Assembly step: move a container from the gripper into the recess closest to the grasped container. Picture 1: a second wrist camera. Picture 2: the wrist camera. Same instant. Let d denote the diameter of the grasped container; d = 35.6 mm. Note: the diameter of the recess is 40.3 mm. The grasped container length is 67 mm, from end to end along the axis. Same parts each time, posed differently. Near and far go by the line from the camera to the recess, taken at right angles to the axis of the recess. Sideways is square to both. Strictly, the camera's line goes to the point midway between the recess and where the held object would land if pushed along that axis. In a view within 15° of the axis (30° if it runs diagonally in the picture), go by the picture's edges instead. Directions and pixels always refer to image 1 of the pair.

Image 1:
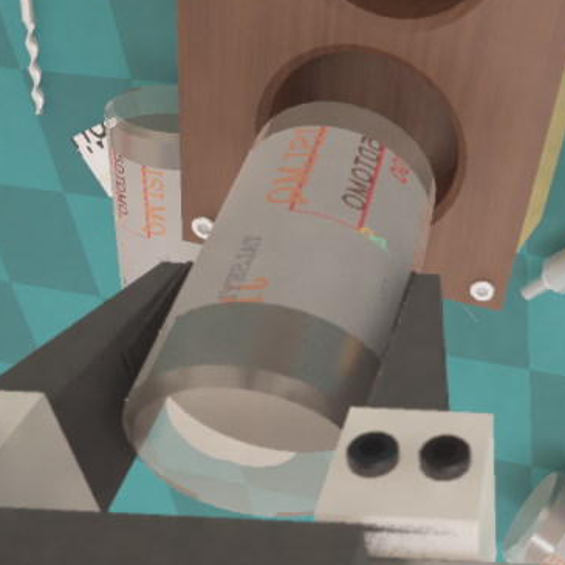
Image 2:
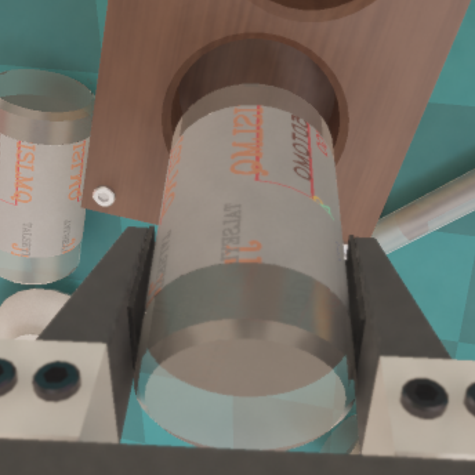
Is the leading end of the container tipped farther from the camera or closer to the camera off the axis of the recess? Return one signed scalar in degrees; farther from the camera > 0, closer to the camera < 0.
-8.0
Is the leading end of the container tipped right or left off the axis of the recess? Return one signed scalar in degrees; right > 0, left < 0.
-5.8
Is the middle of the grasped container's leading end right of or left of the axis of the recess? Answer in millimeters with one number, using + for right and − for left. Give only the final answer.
0
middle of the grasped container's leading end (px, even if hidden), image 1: (346, 175)
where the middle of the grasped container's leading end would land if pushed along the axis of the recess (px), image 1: (360, 150)

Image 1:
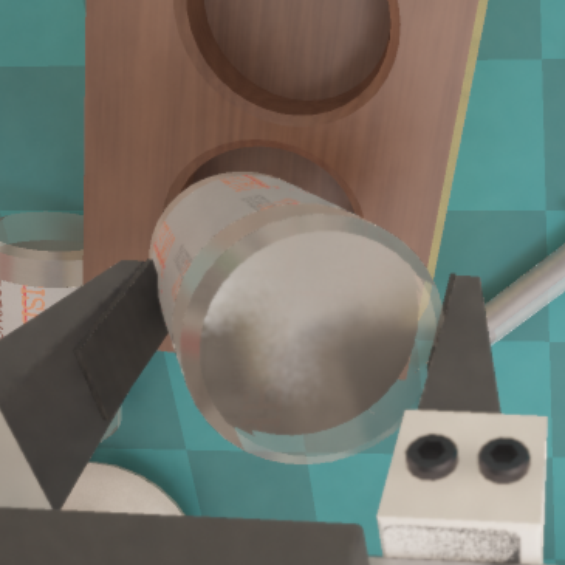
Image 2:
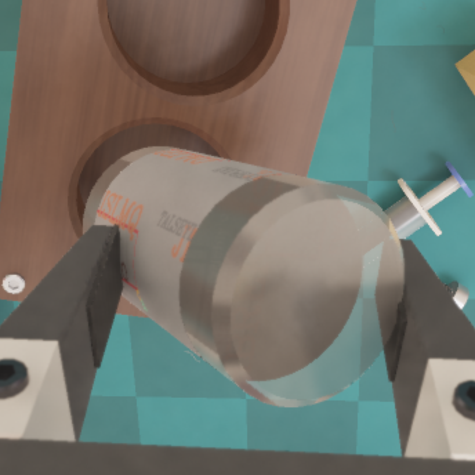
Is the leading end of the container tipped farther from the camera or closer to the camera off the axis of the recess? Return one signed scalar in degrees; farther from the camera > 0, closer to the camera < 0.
17.1
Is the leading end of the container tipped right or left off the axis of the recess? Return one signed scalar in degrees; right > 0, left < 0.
-12.1
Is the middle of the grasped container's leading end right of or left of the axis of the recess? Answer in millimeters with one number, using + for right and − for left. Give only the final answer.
-2
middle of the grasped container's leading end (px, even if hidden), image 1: (245, 258)
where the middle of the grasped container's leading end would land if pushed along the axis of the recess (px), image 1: (259, 226)

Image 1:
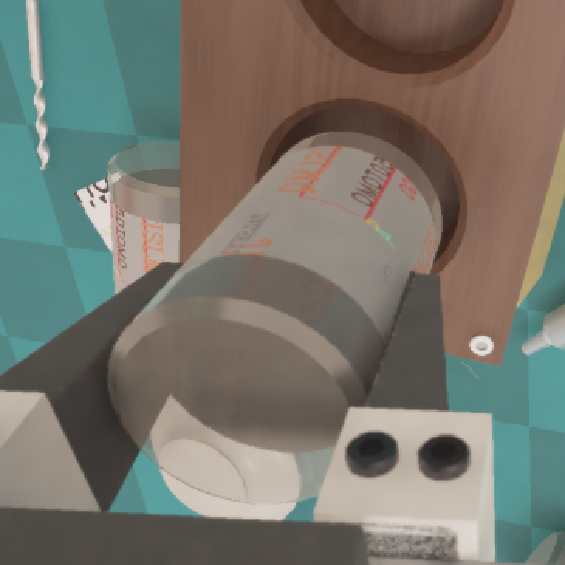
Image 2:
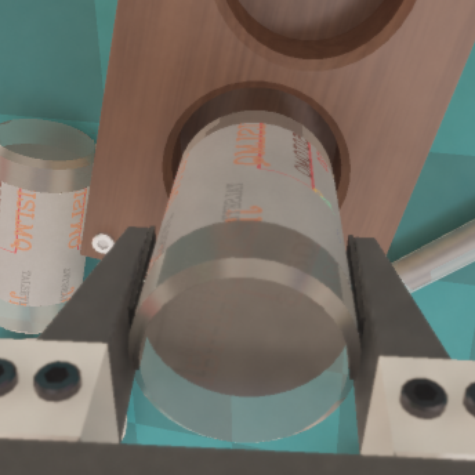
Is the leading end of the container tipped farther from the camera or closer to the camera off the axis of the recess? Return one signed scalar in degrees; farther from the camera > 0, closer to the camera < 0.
0.0
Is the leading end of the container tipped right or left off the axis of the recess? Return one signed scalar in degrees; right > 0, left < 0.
0.0
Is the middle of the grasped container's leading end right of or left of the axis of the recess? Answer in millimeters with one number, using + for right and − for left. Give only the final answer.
0
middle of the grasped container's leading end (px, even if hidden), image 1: (357, 212)
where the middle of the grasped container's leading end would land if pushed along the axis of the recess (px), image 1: (362, 203)
